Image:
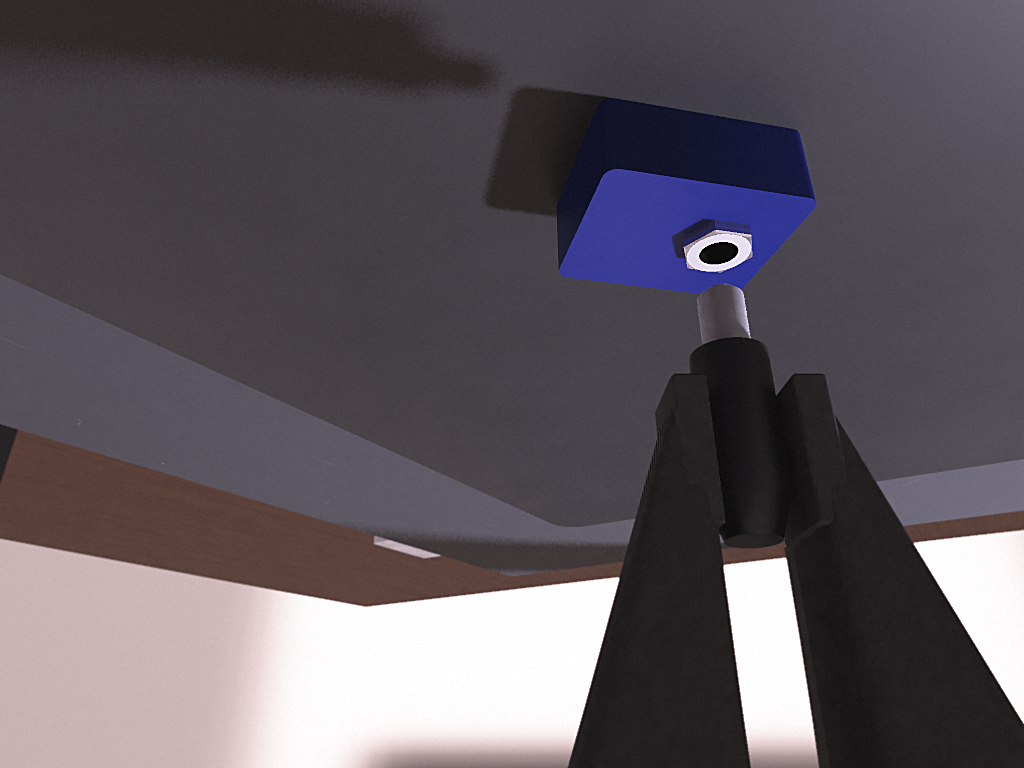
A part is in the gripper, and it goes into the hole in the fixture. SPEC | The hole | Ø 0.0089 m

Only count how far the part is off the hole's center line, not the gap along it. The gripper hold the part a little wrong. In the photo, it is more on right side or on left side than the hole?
Left side

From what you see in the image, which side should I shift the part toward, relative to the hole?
The right

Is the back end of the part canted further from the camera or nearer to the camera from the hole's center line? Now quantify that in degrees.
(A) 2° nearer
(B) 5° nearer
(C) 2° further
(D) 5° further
A

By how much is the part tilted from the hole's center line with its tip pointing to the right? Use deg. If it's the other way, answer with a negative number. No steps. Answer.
1

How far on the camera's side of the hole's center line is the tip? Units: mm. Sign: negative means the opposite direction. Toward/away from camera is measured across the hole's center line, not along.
24

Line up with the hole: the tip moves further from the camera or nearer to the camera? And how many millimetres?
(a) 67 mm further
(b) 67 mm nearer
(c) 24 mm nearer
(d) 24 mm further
d

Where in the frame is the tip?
(719, 292)

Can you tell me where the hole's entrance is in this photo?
(718, 253)

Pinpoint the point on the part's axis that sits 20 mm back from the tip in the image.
(732, 386)

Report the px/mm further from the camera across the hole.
2.5

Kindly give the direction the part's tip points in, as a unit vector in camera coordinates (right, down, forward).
[0.02, -0.88, 0.47]

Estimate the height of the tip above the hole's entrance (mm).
25 mm

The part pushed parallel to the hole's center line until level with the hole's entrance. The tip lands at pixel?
(703, 188)
